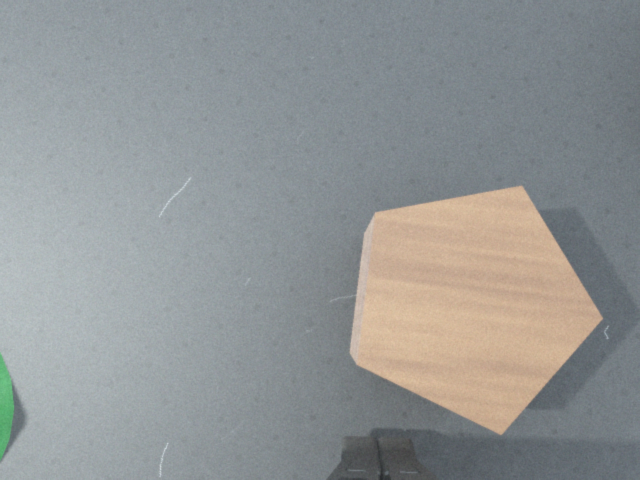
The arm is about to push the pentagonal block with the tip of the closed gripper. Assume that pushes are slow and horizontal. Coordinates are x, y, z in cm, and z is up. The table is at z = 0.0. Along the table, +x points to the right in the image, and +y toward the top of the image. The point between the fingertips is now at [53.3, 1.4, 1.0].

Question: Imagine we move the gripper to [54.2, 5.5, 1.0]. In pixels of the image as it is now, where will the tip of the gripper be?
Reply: [402, 322]

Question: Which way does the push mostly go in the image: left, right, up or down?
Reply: up

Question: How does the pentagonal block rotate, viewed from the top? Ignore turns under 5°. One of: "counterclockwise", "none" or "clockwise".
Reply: clockwise

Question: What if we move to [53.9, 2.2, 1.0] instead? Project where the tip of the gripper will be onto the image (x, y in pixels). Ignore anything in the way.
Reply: [395, 432]

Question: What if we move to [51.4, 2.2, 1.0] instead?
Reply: [313, 430]

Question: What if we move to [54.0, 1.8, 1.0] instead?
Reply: [400, 446]
